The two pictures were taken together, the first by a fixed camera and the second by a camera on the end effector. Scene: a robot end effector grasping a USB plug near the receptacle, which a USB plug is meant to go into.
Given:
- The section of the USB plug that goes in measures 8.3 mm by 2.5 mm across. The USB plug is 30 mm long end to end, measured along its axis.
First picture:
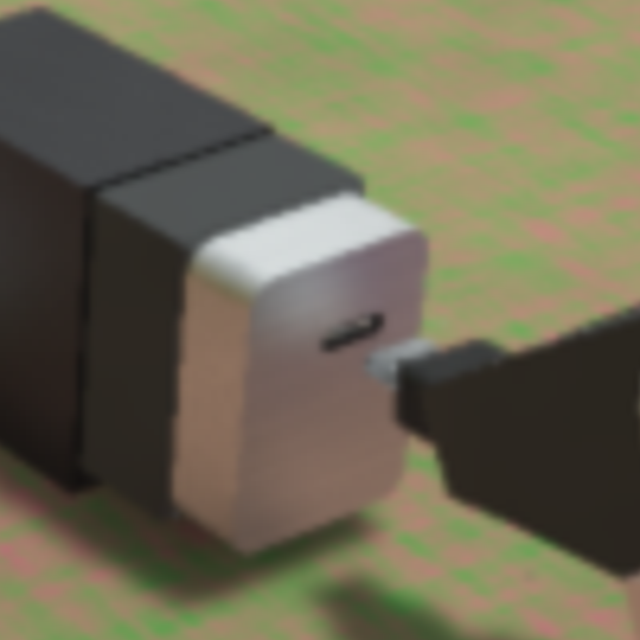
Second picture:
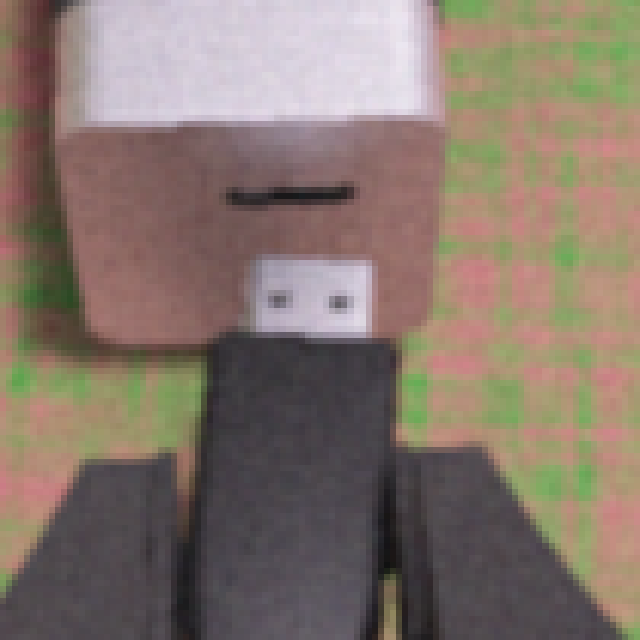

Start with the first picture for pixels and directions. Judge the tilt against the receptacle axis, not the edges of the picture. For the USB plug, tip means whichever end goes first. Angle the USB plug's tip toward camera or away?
toward
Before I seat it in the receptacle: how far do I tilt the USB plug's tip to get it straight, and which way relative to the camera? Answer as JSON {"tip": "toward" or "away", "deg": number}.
{"tip": "toward", "deg": 8}
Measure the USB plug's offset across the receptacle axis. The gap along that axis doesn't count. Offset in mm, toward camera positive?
-1.5 mm
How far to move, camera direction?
1.5 mm toward the camera.
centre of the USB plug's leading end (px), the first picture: x=395, y=355
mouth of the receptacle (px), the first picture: x=352, y=332
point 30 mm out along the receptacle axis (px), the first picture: x=570, y=457
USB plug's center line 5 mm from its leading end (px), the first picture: x=426, y=373
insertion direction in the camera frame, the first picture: [-0.52, -0.41, 0.75]
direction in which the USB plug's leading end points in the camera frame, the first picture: [-0.43, -0.37, 0.82]
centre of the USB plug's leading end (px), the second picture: x=313, y=267
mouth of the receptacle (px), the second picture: x=290, y=195
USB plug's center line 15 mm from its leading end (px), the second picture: x=295, y=473
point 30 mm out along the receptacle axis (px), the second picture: x=307, y=631
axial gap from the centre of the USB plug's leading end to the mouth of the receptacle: 4.9 mm
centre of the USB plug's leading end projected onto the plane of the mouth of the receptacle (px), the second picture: x=310, y=200
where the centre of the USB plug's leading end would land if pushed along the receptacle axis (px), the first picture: x=361, y=335
